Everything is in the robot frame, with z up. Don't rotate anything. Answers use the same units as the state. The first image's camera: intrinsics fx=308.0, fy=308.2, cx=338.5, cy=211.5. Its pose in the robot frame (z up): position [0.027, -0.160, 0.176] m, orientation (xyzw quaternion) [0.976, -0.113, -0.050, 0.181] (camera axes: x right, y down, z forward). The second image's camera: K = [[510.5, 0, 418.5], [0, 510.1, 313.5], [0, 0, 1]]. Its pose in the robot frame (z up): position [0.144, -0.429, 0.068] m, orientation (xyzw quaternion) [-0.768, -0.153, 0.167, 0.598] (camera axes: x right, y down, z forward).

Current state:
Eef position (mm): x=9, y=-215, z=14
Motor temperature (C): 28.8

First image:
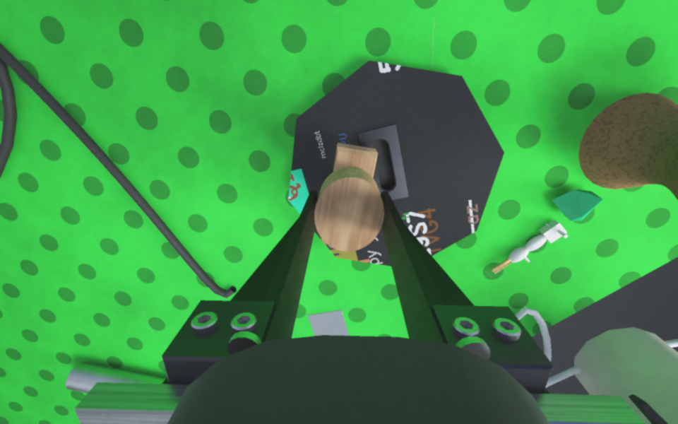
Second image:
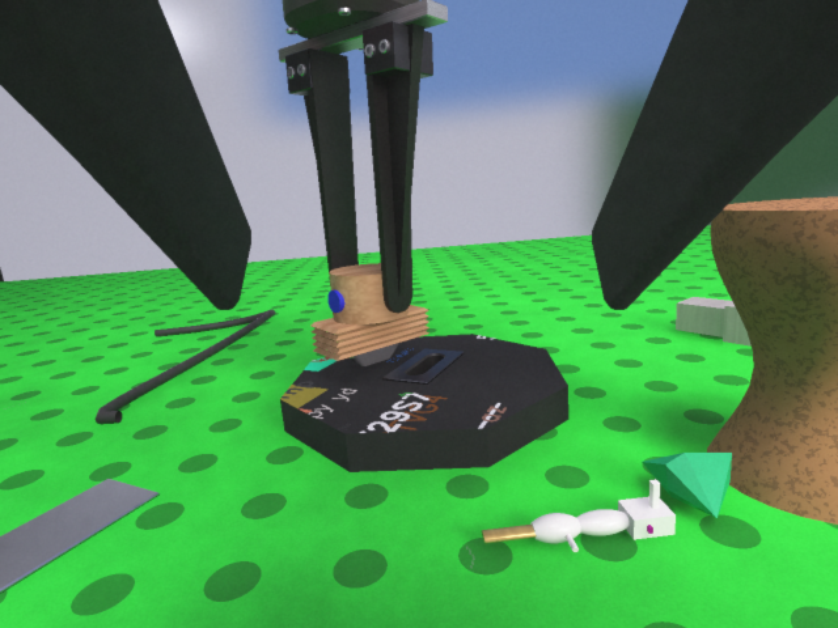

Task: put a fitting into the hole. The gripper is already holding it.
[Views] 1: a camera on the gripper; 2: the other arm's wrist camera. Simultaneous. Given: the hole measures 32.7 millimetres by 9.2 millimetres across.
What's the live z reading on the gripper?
14 mm

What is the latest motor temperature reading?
28.8 C

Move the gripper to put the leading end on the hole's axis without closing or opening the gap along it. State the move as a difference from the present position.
x=25, y=8, z=0
